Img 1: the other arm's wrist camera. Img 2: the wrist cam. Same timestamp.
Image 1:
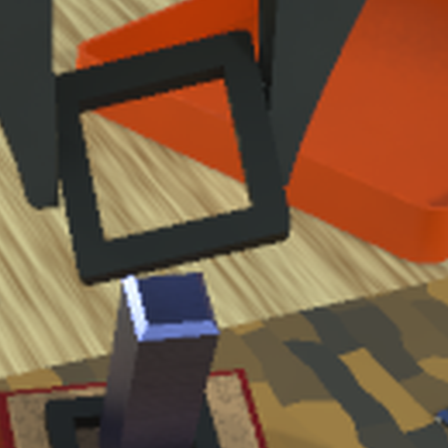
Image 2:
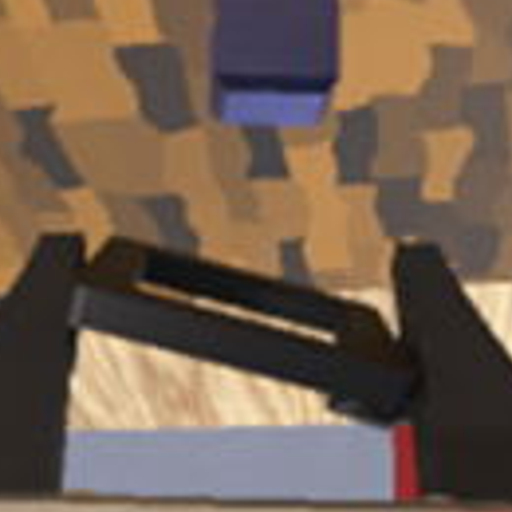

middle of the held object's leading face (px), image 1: (165, 164)
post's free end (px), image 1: (172, 299)
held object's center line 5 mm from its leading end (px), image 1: (164, 153)
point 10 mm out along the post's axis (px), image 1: (179, 265)
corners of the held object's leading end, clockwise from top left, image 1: (42, 91), (249, 40), (292, 240), (80, 288)
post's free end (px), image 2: (272, 109)
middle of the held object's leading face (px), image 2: (247, 294)
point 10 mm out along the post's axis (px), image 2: (271, 175)
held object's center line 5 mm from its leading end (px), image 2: (237, 330)
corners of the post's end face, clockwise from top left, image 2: (226, 91), (325, 95), (313, 126), (222, 123)
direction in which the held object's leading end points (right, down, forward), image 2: [0.25, -0.93, -0.28]
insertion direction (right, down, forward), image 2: [0.03, -1.00, 0.09]
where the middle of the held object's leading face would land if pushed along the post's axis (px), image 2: (248, 88)
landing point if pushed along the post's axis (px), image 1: (146, 271)

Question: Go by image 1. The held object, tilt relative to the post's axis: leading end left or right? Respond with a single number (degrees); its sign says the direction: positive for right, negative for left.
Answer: 5.6

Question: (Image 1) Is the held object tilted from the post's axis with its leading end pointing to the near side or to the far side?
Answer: far side

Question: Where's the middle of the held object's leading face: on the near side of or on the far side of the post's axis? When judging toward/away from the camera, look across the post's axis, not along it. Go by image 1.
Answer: far side

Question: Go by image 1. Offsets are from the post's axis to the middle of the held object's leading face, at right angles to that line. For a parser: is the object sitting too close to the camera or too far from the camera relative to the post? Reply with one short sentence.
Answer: It is too far from the camera.

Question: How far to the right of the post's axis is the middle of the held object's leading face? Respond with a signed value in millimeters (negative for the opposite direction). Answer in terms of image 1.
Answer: -6.6

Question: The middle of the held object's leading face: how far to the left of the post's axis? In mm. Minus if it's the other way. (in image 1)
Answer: 6.6
